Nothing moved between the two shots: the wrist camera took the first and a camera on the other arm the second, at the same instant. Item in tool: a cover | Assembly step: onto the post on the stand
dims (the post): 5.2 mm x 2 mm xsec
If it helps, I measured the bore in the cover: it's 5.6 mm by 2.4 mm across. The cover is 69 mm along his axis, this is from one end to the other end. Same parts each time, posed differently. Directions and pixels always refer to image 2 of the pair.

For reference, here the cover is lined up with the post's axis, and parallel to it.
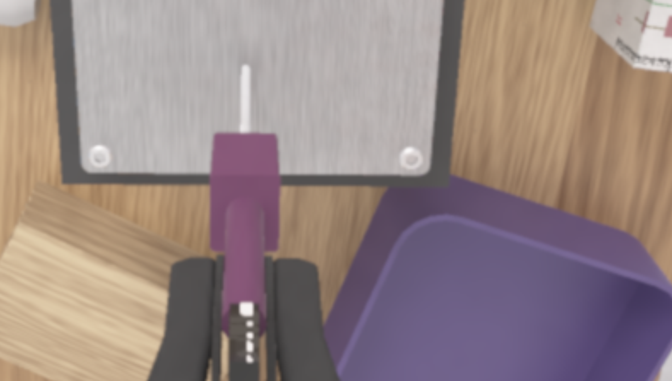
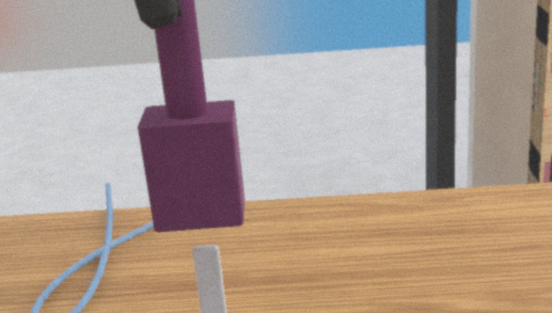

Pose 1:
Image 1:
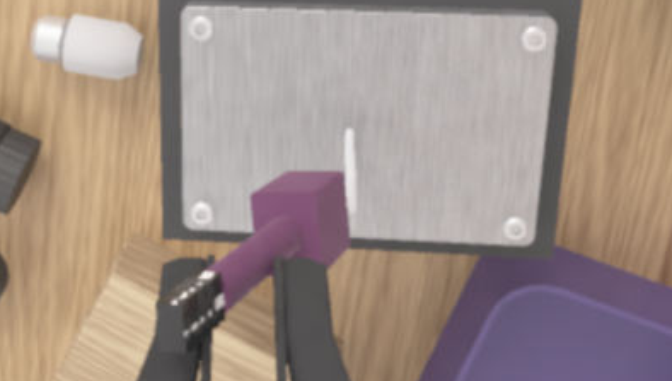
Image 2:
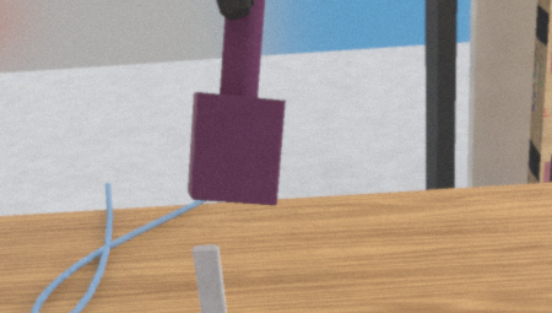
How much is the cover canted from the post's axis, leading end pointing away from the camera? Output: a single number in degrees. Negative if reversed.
-16
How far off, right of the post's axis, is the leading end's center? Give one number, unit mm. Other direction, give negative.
+6.1
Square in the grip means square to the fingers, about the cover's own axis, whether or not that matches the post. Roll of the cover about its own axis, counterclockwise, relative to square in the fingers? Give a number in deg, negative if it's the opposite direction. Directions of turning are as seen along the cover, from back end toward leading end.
+6
